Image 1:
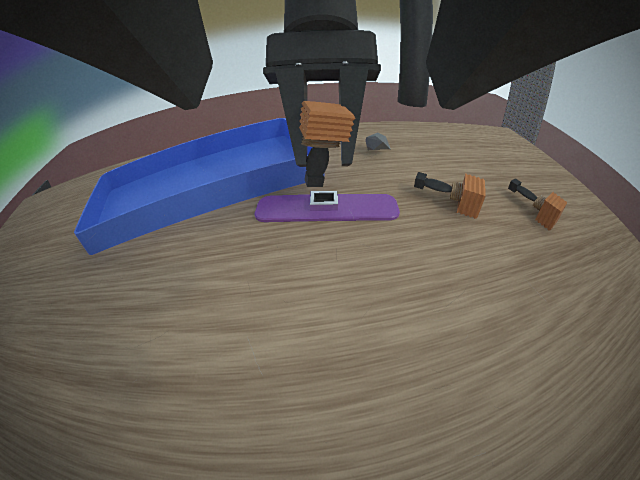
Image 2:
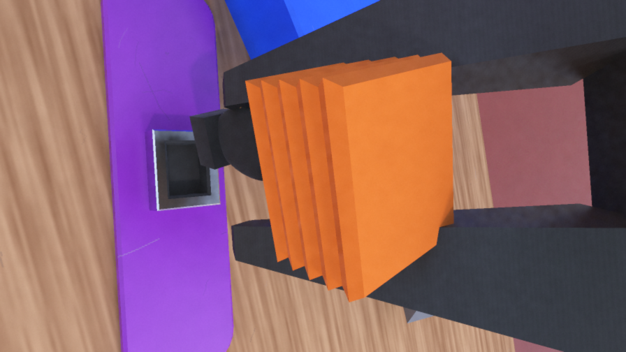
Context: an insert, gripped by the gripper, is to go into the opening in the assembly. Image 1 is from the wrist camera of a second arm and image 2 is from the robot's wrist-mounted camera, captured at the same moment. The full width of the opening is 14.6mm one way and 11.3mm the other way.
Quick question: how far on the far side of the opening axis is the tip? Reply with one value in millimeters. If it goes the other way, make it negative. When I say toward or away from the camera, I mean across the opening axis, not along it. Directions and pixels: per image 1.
2.0

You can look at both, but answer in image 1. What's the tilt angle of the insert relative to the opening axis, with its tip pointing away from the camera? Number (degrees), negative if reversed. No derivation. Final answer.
0

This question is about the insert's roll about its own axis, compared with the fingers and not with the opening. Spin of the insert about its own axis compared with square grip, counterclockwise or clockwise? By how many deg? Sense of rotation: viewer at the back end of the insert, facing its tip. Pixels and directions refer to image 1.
15° counterclockwise

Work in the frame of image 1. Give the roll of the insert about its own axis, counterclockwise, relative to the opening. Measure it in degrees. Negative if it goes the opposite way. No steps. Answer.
15

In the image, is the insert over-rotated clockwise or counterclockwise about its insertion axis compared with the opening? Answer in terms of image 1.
counterclockwise

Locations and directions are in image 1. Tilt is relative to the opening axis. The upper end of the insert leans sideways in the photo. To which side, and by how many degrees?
Right, 12°
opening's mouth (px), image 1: (323, 197)
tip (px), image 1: (313, 183)
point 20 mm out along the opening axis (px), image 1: (323, 175)
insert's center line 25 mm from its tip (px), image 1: (318, 155)
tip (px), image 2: (210, 136)
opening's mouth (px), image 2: (188, 168)
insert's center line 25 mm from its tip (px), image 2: (263, 146)
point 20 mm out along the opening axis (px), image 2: (222, 164)
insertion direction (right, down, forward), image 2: [-0.64, 0.05, 0.76]
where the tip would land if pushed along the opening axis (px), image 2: (192, 141)
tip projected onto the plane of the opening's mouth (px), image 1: (314, 196)

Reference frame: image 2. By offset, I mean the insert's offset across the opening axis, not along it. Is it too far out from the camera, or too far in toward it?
Too far out from the camera, 2.9 mm.
